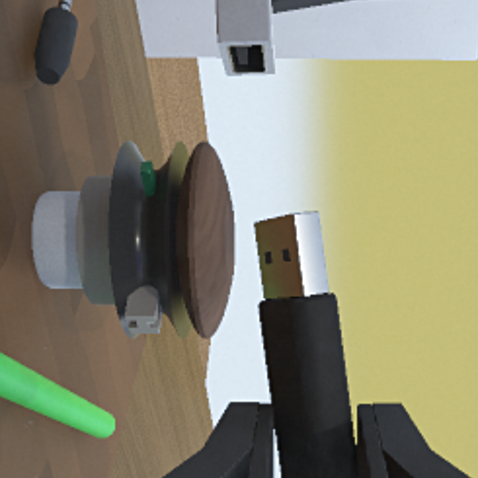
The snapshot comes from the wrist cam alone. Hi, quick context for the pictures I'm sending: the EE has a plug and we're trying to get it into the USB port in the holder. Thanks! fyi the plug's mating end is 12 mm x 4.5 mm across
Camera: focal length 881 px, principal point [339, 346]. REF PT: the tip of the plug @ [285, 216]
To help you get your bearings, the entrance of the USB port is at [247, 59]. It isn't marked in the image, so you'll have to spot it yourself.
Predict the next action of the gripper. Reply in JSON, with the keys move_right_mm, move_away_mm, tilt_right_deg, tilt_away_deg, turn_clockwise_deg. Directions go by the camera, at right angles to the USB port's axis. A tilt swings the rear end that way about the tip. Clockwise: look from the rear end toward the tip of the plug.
{"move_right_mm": -4.3, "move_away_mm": 2.8, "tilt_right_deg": -5, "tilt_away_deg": -5, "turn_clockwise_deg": -31}

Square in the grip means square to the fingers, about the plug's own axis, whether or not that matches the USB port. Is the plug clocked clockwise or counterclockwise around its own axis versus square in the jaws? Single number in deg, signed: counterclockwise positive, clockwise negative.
-32

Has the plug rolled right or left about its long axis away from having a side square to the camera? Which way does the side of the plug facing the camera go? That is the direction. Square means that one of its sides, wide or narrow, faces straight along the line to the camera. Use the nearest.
right

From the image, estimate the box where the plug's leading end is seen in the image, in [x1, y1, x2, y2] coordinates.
[252, 210, 319, 222]

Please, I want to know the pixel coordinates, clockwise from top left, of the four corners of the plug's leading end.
[252, 222], [293, 212], [319, 210], [278, 219]

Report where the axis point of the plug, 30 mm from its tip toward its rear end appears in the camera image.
[311, 415]

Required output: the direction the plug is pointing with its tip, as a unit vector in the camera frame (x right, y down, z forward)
[-0.13, -0.99, -0.09]

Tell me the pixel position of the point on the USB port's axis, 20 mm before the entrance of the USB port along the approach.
[254, 191]

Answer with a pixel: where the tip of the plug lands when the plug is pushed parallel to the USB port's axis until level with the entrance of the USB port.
[276, 52]

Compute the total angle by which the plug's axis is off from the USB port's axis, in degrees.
7°
